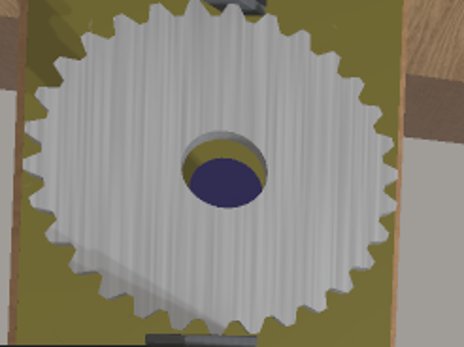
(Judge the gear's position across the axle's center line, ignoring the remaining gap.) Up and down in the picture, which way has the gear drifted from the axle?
Up
